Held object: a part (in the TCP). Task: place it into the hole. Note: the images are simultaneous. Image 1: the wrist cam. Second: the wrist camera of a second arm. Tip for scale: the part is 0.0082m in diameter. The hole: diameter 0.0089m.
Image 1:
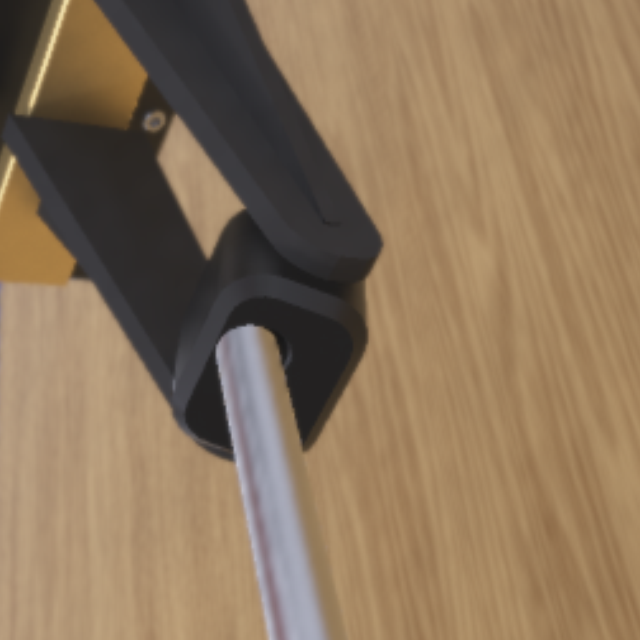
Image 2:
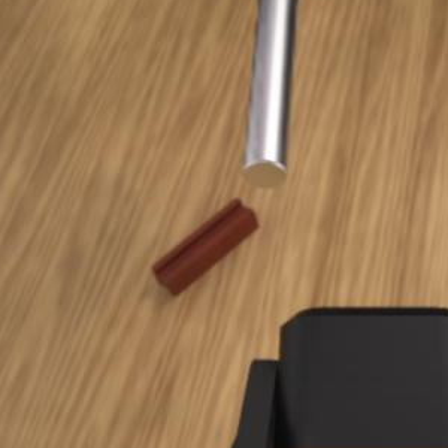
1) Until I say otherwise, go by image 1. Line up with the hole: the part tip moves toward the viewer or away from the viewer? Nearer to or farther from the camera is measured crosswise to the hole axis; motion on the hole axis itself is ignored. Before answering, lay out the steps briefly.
Image 1: leading end at [246, 348], hole at [259, 352]
Image 2: leading end at [264, 176], hole at [353, 320]
Let g be the gap along the axis, d the offset away from image 1's camera, and s the offset to the right in image 1
s ≈ -1.8 mm
In image 1 it looks -0.4 mm out along the axis: 0.57 g + 0.82 d + 0.01 s = -0.4
In image 2 it looks 25.0 mm out along the axis: 0.94 g - 0.1 d - 0.31 s = 25.0
Solving: g = 24.2 mm, d = -17.3 mm
Final answer: away
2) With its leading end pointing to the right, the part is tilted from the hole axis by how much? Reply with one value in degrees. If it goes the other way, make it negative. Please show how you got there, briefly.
Leading end at [246, 348]
30 mm back along its center line: [279, 504]
If it were straight, that would be at [236, 495]
The difference has a component of 43.4 px to the right
At about 8.56 px/mm, that's 43.4 / 8.56 = 5.1 mm
Its tail end leans asin(5.1 / 30) = 10° that way, so its leading end points to the left
Final answer: -10
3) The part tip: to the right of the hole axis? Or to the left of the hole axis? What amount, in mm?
left, 1.8 mm
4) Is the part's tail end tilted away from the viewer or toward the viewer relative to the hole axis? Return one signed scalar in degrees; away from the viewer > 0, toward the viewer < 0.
3
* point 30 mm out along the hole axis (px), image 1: [252, 478]
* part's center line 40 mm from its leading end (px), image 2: [276, 20]
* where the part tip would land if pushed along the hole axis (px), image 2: [256, 305]
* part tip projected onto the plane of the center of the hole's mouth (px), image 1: [252, 254]
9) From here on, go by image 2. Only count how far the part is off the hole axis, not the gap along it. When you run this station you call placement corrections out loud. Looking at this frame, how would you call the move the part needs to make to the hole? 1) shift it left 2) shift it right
2
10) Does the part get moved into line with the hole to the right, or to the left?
right
